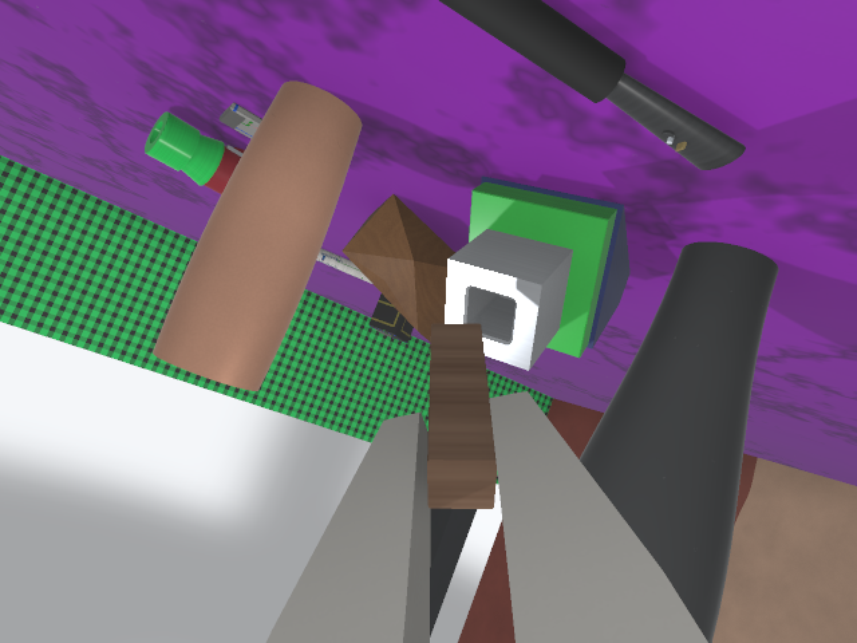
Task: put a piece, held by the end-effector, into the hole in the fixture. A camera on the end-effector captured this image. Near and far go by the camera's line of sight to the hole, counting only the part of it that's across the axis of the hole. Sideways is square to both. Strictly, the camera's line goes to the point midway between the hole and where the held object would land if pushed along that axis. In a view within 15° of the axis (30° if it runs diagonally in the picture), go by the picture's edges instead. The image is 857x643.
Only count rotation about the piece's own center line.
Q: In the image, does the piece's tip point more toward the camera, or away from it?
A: Away

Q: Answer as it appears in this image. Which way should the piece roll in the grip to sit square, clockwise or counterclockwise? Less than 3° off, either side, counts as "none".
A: Counterclockwise
